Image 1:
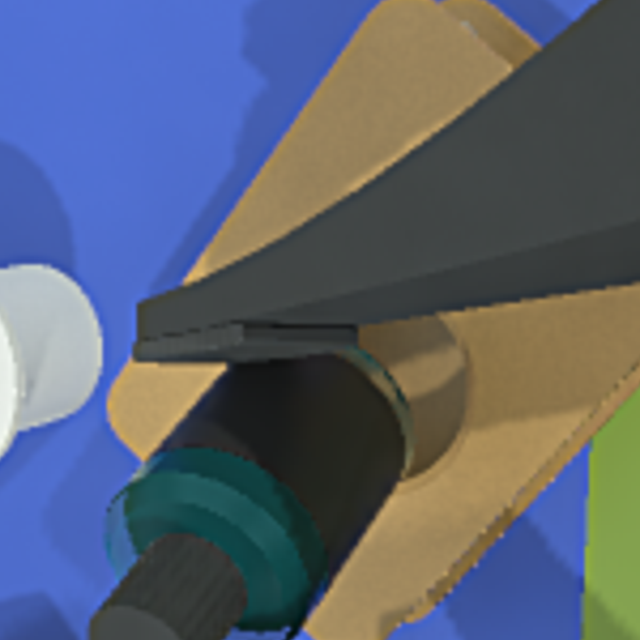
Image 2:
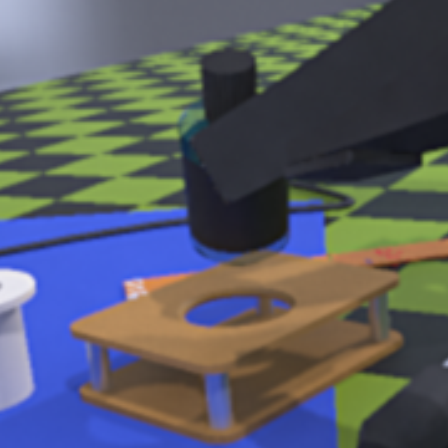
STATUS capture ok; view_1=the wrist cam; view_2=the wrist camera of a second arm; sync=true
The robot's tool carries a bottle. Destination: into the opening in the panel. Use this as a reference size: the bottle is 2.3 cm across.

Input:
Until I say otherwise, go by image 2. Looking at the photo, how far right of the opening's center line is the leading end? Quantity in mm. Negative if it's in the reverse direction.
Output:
2
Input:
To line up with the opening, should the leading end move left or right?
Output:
Left
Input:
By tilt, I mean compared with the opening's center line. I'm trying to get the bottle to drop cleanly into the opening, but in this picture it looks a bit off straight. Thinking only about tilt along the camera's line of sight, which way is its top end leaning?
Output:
Toward the camera
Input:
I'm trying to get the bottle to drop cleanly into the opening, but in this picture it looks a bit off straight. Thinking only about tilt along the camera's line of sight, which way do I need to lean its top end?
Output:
Away from the camera
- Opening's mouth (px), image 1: [367, 386]
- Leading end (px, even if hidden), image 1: [324, 409]
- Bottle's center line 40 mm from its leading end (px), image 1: [163, 622]
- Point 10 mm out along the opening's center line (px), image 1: [329, 400]
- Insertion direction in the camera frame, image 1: [0.55, -0.23, 0.80]
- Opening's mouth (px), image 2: [236, 306]
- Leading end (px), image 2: [240, 240]
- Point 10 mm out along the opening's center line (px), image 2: [232, 265]
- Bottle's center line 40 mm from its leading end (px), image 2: [229, 82]
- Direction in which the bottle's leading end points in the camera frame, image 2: [0.03, 0.76, 0.65]
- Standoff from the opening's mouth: 16 mm
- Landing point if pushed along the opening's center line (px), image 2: [246, 305]
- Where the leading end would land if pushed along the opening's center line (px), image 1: [384, 385]
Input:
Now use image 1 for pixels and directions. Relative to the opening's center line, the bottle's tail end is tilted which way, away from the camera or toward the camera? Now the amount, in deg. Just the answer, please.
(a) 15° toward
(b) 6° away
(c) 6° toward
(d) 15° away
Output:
b
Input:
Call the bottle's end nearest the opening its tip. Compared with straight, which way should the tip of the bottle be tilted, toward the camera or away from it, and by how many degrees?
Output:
Away from the camera, 6°
